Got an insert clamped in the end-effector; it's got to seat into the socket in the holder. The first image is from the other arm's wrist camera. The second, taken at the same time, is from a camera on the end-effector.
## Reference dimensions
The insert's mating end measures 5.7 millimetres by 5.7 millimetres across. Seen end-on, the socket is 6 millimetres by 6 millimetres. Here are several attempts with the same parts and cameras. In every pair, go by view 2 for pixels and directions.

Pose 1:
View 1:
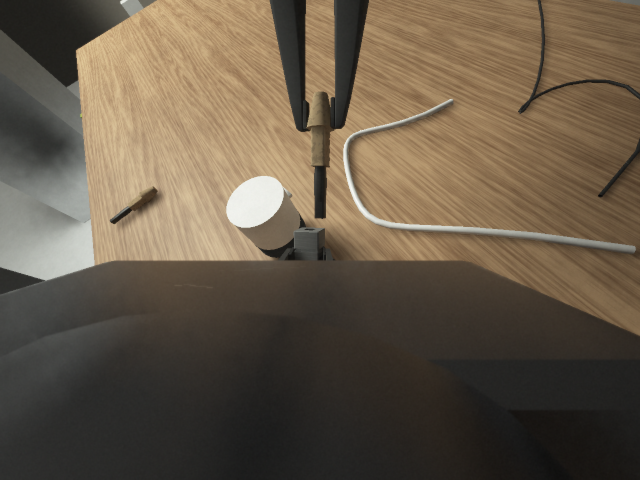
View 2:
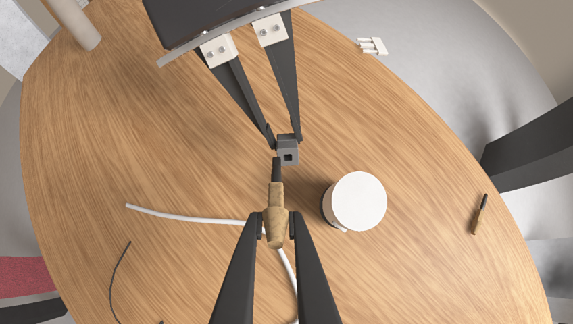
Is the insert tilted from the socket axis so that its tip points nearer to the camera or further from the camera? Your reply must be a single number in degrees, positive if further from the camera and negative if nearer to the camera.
-2

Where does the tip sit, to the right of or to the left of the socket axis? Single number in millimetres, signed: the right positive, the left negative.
-7.9

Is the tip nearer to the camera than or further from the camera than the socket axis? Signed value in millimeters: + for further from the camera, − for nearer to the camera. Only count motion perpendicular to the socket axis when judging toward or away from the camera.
-3.7

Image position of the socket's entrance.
(287, 157)

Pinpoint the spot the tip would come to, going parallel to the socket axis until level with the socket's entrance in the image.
(276, 153)

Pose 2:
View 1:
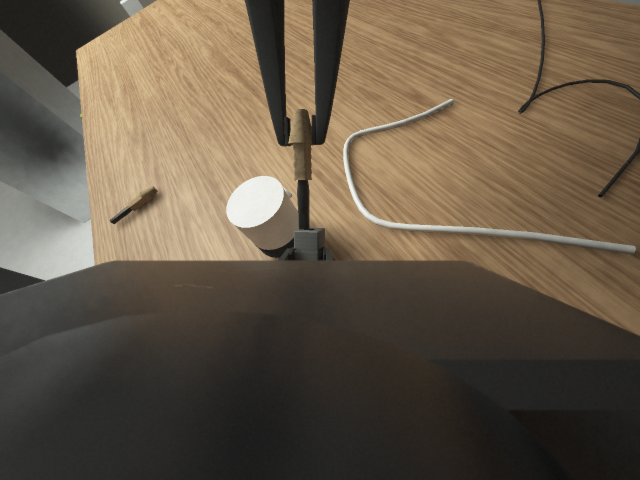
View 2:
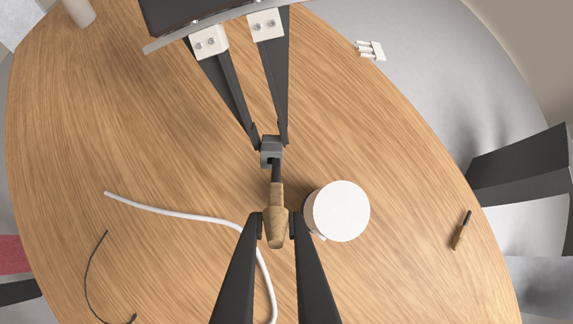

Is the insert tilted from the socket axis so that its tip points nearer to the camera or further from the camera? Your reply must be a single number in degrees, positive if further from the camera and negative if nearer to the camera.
2

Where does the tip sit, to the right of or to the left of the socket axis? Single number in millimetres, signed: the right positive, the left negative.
3.5

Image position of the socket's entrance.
(271, 160)

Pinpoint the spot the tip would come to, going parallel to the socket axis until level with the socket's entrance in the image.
(276, 161)

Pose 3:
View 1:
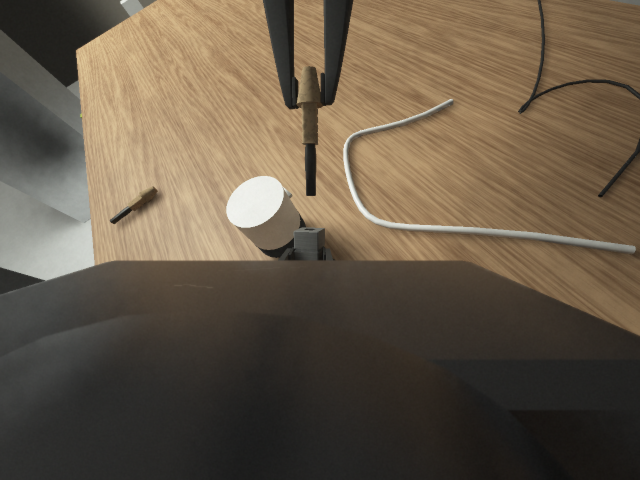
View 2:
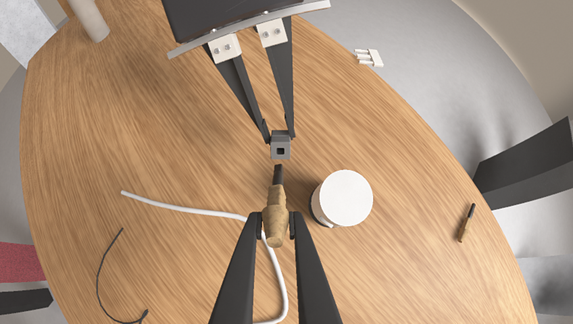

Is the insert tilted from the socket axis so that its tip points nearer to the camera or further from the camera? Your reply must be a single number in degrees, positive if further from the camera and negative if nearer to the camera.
3

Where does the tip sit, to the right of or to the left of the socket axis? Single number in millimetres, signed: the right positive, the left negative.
-0.8

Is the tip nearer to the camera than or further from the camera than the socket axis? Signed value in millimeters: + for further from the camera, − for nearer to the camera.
1.1

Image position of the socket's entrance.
(280, 151)

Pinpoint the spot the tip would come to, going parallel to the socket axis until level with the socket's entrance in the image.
(279, 152)
